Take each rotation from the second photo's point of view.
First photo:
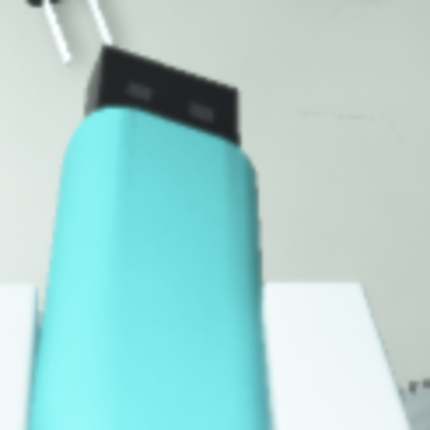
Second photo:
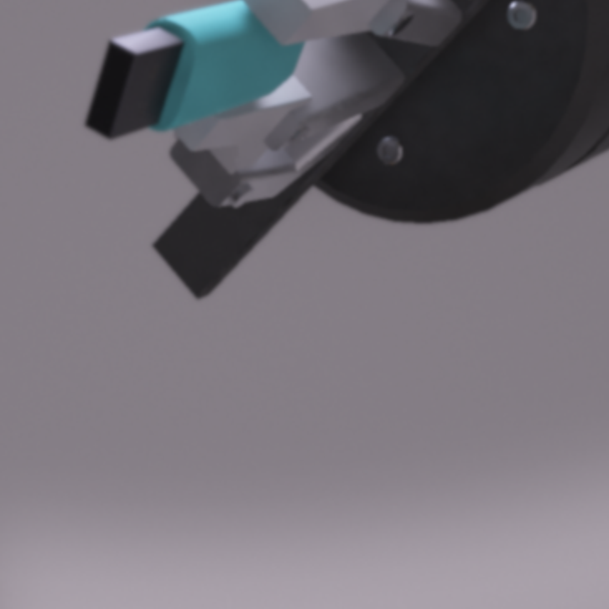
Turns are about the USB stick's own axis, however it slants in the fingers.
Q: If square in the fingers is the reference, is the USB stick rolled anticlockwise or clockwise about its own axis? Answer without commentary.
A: anticlockwise

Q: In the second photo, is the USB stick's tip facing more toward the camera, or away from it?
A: toward
